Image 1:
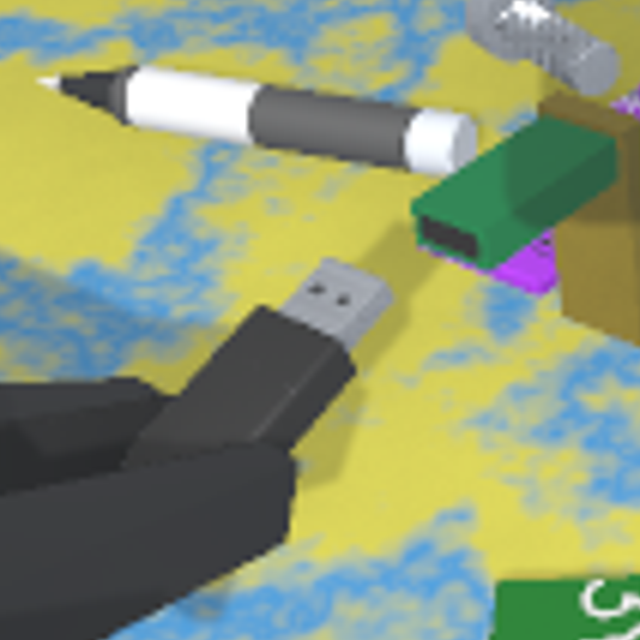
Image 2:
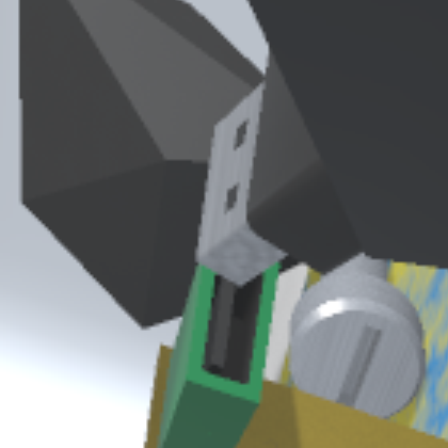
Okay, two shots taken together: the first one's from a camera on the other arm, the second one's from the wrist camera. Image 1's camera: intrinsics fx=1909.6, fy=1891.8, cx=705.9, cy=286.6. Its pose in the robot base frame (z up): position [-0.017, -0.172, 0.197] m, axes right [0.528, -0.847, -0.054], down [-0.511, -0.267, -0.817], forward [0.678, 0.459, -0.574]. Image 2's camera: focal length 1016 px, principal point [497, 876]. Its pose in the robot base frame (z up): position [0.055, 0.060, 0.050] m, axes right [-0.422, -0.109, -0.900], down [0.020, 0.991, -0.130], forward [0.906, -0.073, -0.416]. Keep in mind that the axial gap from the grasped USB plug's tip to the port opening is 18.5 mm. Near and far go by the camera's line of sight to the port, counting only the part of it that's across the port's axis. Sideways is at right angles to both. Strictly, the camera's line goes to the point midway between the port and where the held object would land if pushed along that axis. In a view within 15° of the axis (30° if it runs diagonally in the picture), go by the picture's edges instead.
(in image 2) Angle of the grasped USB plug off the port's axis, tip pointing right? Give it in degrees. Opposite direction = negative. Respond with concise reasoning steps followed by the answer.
Tip at [227, 208]
10 mm back along its center line: [287, 160]
If it were straight, that would be at [249, 140]
The difference has a component of 43.8 px right
At about 14.04 px/mm, that's 43.8 / 14.04 = 3.1 mm
Its rear end leans asin(3.1 / 10) = 18° that way, so its tip points left
So: -18
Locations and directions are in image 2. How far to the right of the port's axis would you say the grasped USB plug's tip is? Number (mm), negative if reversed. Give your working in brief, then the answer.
Tip at [227, 208], port at [233, 320]
Gap along the axis ≈ 18.5 mm
Pushed straight in, it lands at [197, 303]
Its miss has a component of 40.1 px left
Scale that way ≈ 10.53 px/mm
Offset = 40.1 / 10.53 = 3.8 mm
So: -3.8
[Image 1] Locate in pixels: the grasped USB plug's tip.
[361, 276]
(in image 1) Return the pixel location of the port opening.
[449, 237]
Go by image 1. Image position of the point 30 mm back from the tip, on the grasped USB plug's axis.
[226, 431]
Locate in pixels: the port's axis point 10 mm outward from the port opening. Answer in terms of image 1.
[403, 268]
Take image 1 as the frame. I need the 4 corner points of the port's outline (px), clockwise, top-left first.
[417, 212], [477, 235], [481, 262], [422, 238]
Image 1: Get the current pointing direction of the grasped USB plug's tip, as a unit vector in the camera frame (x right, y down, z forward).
[0.55, -0.72, 0.42]
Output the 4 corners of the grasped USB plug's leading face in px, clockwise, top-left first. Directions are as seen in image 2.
[214, 125], [259, 155], [240, 288], [194, 262]
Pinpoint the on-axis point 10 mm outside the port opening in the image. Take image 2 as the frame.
[251, 275]
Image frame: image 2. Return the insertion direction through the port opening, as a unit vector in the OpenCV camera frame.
[-0.41, -0.06, 0.91]
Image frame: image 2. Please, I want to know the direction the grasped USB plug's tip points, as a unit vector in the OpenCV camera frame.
[-0.68, -0.10, 0.73]
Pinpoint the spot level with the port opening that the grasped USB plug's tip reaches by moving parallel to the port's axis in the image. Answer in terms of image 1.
[448, 217]
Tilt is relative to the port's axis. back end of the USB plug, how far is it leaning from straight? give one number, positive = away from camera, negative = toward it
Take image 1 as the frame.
+12°
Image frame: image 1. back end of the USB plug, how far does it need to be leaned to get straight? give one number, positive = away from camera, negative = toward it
-12°
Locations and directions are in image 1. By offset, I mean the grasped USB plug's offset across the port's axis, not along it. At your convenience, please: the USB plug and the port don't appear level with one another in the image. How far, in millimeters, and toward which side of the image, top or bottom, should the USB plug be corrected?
Toward the bottom, 2.6 mm
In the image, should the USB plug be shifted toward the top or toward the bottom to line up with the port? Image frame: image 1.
Toward the bottom
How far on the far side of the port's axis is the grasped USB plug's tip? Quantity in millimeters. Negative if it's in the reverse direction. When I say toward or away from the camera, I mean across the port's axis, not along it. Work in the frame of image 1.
-2.8
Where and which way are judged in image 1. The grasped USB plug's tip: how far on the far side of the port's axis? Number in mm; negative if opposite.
-2.8
